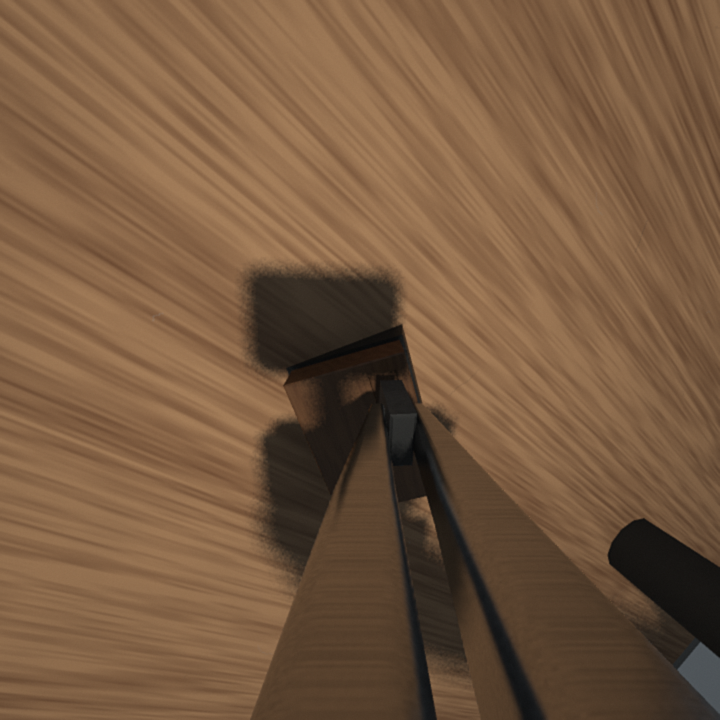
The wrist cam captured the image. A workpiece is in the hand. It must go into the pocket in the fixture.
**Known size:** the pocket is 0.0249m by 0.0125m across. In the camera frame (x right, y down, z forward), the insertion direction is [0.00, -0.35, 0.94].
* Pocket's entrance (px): (389, 398)
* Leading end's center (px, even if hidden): (389, 402)
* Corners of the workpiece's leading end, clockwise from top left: (381, 381), (399, 381), (396, 421), (380, 422)
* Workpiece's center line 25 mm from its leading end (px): (401, 440)
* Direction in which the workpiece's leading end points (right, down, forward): [-0.07, -0.38, 0.92]
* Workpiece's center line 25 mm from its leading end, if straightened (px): (396, 438)
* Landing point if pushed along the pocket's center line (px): (387, 393)

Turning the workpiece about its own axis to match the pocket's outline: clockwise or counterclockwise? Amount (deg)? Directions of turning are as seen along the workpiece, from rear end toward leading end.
Counterclockwise, 17°

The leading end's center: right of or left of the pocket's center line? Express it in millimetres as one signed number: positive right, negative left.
-0.3

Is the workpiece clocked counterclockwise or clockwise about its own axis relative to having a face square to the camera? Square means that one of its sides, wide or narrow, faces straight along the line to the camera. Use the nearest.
Clockwise

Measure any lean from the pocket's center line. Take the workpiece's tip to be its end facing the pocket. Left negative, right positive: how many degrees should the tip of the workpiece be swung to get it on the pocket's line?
3°

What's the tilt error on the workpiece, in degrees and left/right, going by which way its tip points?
3° left

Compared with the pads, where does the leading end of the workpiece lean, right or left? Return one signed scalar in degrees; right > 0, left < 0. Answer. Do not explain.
-4

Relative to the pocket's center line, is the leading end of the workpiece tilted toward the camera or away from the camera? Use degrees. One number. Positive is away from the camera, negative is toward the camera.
-3

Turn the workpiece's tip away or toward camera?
away

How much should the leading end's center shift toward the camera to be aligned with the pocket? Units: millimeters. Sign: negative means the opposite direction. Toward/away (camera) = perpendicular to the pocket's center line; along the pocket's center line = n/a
-2.6

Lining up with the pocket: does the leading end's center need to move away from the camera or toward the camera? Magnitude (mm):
Away, 2.6 mm
